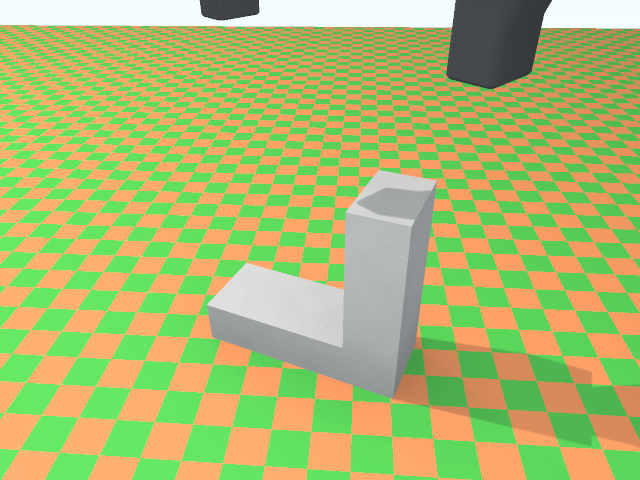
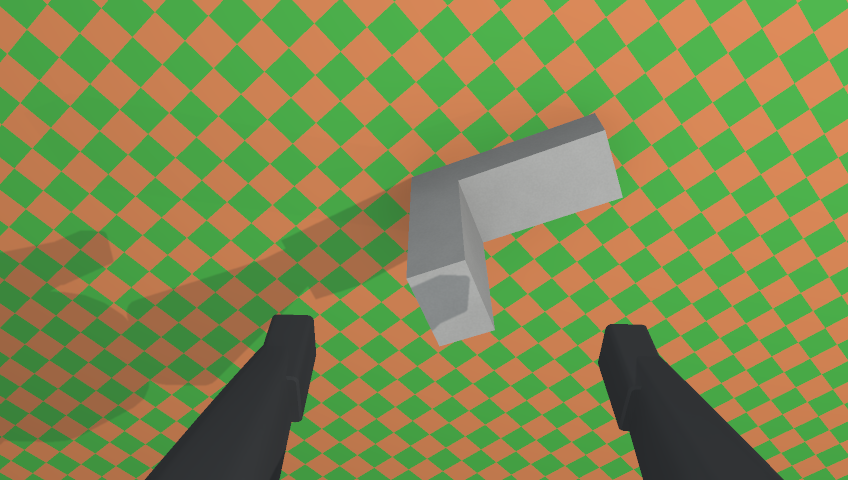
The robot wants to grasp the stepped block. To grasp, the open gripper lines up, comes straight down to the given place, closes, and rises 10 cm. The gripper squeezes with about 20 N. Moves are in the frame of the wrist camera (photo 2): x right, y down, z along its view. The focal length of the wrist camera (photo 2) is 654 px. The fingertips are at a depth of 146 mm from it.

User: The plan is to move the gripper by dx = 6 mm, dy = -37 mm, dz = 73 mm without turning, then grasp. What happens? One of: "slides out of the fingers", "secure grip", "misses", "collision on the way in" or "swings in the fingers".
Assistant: slides out of the fingers
